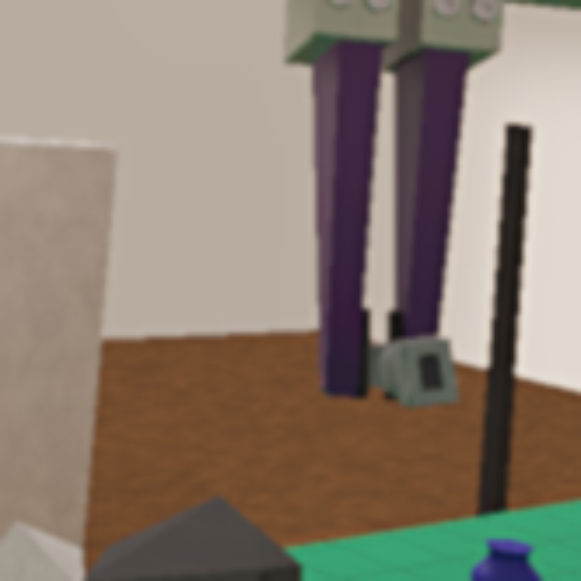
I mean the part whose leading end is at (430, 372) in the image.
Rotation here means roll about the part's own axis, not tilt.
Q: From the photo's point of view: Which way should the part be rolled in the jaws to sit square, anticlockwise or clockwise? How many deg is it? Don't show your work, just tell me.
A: clockwise, 10.6°
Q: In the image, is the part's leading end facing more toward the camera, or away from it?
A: toward
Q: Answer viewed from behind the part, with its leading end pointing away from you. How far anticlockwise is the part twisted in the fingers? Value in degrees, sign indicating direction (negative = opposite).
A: -10.6
